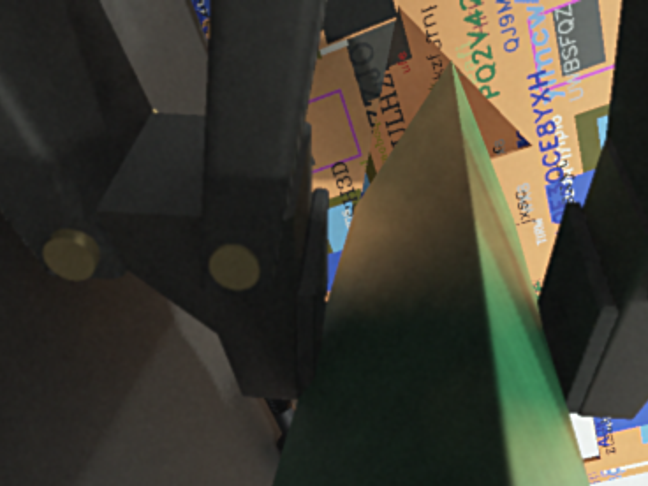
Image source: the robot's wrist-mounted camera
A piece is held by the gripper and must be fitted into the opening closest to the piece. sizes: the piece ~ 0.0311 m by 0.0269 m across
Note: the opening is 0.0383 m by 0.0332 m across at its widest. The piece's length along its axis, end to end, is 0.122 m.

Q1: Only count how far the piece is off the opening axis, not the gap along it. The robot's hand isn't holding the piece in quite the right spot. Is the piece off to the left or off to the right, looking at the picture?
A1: It's off to the right.
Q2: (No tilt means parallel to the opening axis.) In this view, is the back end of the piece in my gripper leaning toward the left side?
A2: Yes
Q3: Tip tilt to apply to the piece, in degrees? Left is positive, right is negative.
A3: +2°
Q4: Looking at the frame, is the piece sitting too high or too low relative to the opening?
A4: Too low
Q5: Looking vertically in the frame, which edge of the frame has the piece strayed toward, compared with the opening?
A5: The bottom edge
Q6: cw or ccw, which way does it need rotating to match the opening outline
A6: ccw
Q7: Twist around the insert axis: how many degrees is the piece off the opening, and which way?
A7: 22°, clockwise
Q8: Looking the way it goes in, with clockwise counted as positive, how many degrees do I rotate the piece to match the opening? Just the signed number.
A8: -22
